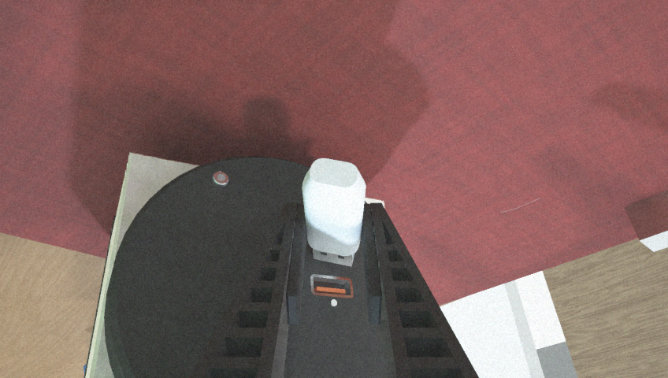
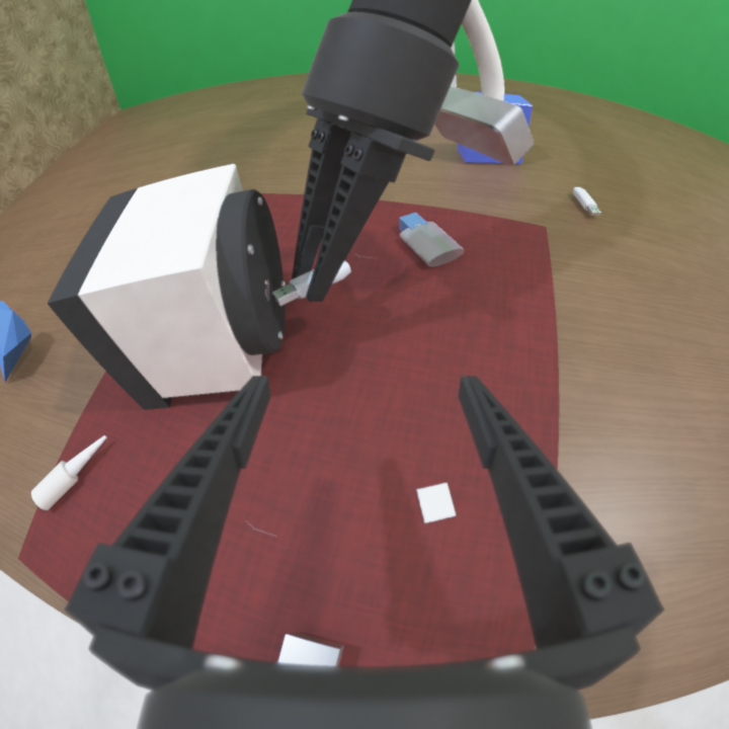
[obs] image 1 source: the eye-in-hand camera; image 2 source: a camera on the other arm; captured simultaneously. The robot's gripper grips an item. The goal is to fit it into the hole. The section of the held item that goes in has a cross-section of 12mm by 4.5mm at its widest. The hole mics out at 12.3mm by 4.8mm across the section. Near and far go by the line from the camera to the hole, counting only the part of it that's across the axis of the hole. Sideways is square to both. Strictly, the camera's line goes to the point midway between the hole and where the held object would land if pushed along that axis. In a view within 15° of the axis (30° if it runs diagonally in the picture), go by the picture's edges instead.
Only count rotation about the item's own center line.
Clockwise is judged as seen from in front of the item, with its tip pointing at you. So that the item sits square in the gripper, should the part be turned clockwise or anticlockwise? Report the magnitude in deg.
13° clockwise
